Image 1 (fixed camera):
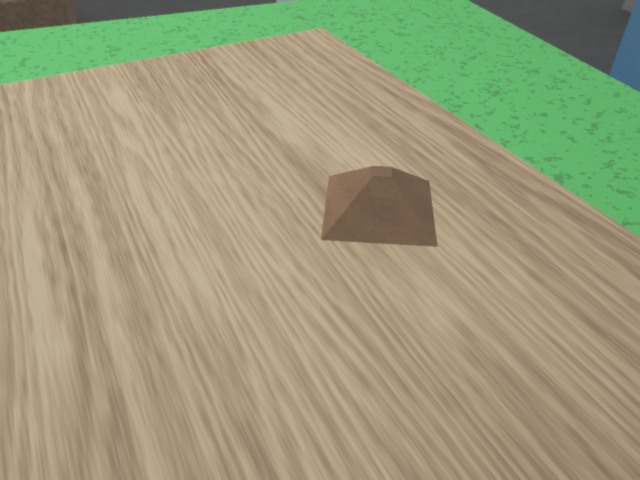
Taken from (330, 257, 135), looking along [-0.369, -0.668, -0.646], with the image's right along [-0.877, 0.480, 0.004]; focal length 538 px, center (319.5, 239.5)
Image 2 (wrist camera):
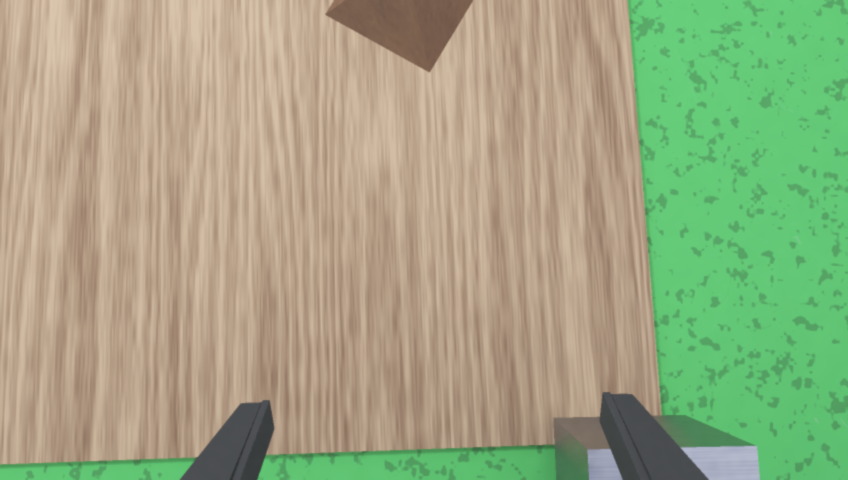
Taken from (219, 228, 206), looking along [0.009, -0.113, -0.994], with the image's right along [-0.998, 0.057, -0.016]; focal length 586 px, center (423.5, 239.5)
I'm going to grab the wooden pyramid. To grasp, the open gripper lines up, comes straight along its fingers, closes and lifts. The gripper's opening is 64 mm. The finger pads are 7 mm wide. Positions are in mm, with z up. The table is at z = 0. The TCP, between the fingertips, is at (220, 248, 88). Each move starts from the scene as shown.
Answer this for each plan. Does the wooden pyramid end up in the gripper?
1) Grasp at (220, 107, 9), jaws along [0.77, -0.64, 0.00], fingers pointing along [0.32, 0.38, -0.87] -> No
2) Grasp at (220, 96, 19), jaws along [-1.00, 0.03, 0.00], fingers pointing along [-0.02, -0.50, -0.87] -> No
